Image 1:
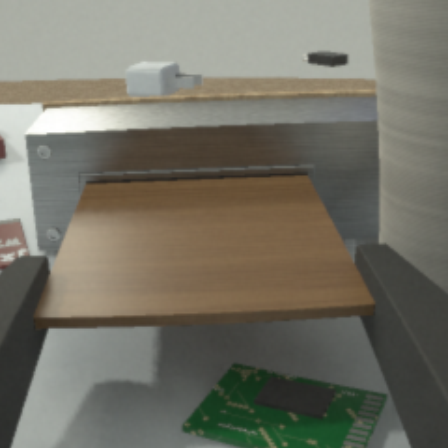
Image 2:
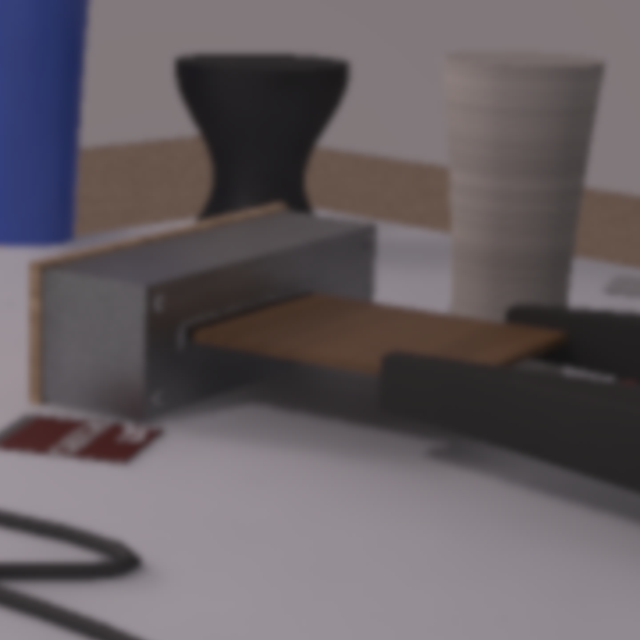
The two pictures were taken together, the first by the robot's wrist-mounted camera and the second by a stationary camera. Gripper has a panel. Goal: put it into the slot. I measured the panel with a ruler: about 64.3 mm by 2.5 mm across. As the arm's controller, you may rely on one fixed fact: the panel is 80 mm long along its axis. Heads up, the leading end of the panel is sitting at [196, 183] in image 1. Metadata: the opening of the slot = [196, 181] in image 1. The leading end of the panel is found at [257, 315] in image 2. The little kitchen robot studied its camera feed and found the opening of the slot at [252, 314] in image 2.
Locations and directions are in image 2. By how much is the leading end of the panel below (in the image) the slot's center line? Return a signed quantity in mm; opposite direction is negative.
0

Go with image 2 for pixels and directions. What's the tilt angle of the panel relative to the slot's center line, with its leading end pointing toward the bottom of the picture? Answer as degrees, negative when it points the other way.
0.2
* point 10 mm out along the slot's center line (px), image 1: [197, 193]
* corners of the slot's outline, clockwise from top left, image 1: [85, 181], [307, 172], [307, 182], [86, 191]
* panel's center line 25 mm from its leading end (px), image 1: [198, 214]
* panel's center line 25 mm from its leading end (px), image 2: [333, 328]
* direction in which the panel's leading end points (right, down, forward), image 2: [-0.82, -0.14, 0.56]
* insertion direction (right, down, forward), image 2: [-0.81, -0.15, 0.57]
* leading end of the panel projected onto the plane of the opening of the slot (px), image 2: [252, 314]
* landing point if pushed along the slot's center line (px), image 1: [196, 181]

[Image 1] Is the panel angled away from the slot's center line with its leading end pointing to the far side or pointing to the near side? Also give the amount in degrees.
0.1° to the far side
